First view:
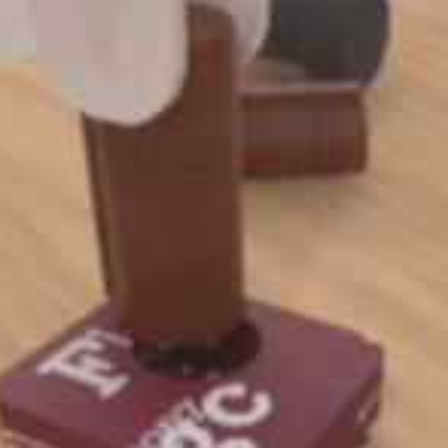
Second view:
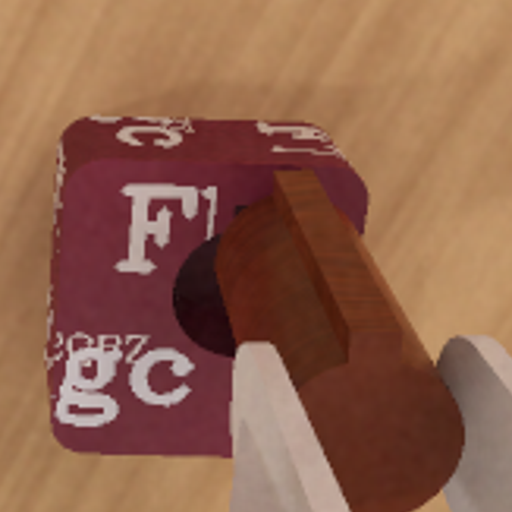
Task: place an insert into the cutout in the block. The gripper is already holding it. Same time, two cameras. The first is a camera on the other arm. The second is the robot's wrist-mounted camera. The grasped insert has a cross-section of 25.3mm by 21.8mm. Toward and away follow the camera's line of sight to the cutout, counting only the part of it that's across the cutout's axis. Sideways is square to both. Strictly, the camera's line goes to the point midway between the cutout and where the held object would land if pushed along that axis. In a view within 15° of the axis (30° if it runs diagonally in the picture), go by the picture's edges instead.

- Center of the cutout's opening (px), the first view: (197, 341)
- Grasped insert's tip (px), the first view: (183, 308)
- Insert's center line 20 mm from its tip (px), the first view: (175, 208)
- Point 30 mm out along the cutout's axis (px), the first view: (190, 181)
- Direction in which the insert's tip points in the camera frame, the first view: [-0.04, 0.82, 0.57]
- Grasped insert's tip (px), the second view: (287, 260)
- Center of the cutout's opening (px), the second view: (244, 294)
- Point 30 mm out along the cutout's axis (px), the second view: (286, 393)
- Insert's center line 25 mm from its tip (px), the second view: (321, 337)
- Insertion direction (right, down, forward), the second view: [0.00, -0.40, 0.92]
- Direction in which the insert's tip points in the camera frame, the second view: [0.04, -0.39, 0.92]
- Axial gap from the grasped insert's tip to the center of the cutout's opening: 1.6 mm
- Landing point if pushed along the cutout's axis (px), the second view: (285, 255)
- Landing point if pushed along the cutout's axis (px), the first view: (184, 316)
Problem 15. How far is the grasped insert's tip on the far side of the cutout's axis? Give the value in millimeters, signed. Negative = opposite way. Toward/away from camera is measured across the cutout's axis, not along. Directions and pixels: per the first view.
8.4
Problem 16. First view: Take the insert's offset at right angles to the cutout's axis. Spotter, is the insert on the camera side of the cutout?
No
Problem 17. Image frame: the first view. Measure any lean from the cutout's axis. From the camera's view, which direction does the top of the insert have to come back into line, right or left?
Right
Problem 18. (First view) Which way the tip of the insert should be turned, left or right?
It should be turned to the left.
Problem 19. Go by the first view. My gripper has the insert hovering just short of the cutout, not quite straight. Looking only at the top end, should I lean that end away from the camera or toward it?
Away from the camera.
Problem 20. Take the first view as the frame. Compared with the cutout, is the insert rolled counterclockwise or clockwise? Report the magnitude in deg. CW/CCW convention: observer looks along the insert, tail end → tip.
4° counterclockwise
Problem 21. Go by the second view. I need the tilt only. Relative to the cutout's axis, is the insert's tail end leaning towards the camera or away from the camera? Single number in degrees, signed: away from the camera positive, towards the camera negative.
-1
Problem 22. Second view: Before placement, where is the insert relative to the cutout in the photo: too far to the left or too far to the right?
It's too far to the right.
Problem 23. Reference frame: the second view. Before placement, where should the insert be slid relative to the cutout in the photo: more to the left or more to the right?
It should be slid more to the left.
